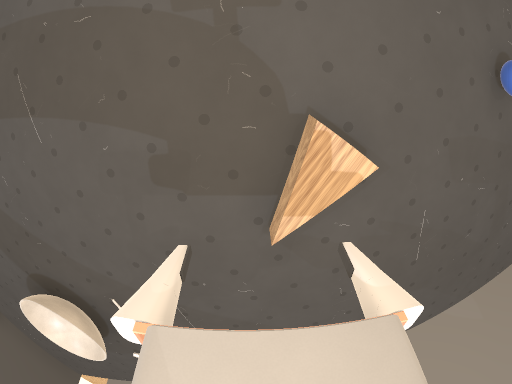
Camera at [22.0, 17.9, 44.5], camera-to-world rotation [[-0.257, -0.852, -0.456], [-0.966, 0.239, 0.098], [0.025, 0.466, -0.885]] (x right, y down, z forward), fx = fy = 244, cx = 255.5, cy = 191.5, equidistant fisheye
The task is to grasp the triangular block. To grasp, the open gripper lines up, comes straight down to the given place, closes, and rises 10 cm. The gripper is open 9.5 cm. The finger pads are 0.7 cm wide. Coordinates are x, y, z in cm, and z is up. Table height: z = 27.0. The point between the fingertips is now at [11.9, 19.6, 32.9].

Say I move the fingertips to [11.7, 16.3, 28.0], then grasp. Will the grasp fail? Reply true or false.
false
